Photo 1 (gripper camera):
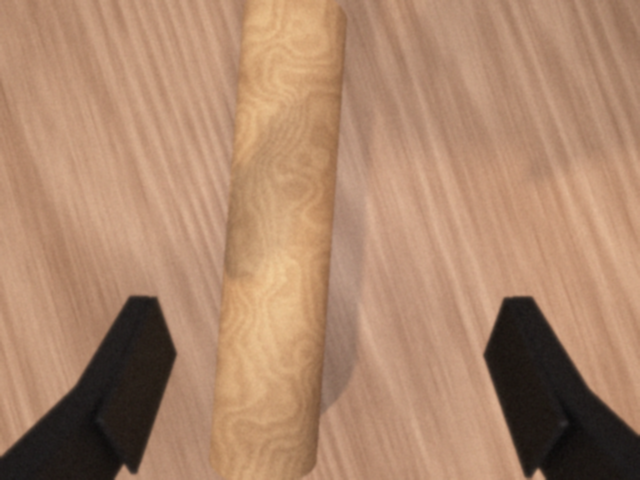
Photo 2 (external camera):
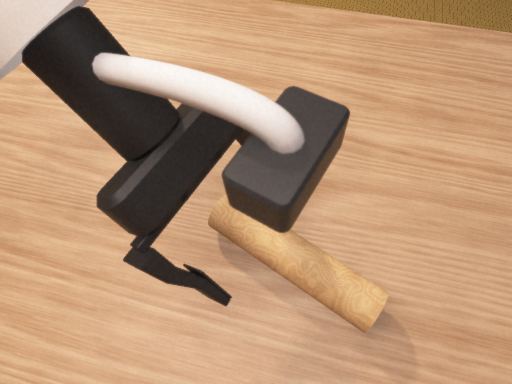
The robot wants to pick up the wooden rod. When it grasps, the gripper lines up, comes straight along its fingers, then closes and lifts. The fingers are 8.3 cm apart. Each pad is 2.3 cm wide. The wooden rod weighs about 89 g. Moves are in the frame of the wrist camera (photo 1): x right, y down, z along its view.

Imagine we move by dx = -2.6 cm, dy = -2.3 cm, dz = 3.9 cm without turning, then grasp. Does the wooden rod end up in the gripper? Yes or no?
Yes

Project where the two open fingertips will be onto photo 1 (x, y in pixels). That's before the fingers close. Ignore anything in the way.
[134, 236] and [372, 236]

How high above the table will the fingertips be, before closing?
1.4 cm

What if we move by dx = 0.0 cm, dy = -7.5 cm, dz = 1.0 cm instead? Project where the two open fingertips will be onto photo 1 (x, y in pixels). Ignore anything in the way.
[180, 53] and [477, 50]

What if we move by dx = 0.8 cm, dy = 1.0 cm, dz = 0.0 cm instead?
[198, 364] and [522, 365]
